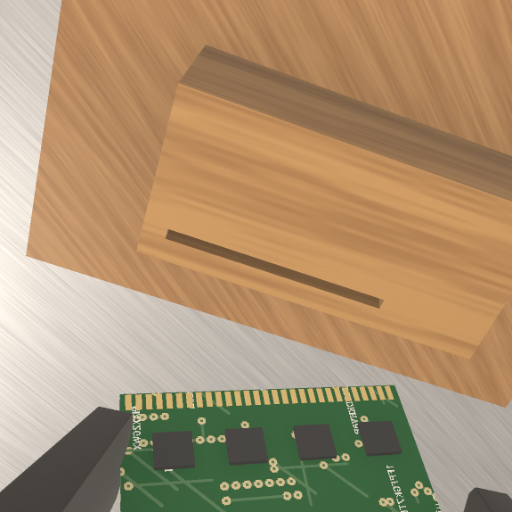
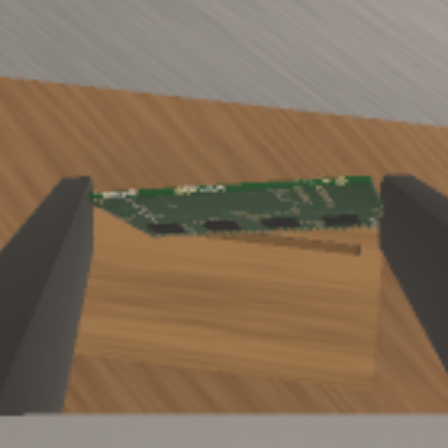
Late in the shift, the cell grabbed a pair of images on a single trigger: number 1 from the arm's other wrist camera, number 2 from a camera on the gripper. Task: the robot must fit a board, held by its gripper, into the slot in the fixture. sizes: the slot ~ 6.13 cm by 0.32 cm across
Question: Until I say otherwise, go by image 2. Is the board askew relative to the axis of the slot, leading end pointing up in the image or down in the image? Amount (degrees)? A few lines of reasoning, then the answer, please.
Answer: Leading end at [266, 230]
30 mm back along its center line: [237, 204]
If it were straight, that would be at [280, 222]
The difference has a component of 19.3 px up in the image
At about 4.6 px/mm, that's 19.3 / 4.6 = 4.2 mm
Its tail end leans asin(4.2 / 30) = 8° that way, so its leading end points down in the image
Final answer: Down, 8°
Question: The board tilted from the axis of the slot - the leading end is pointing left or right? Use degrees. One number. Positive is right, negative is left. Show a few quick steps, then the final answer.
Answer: Leading end at [266, 230]
30 mm back along its center line: [237, 204]
If it were straight, that would be at [280, 222]
The difference has a component of 41.8 px left
At about 4.63 px/mm, that's 41.8 / 4.63 = 9.0 mm
Its tail end leans asin(9.0 / 30) = 17° that way, so its leading end points right
Final answer: +17
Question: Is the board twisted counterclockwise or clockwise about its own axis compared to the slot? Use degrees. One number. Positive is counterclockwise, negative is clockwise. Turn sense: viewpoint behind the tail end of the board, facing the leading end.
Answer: +7
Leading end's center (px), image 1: [264, 390]
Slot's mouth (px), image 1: [276, 269]
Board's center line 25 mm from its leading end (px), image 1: [286, 501]
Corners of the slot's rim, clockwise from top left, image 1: [168, 228], [384, 300], [379, 308], [165, 238]
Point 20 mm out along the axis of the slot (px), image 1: [268, 314]
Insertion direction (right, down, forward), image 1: [0.08, -0.53, 0.84]
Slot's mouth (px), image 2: [259, 238]
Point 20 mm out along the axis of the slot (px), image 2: [265, 235]
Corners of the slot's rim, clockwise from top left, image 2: [159, 221], [360, 245], [360, 256], [158, 231]
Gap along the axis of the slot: 45.8 mm
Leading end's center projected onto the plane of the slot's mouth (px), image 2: [252, 237]
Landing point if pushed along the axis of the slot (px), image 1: [283, 272]
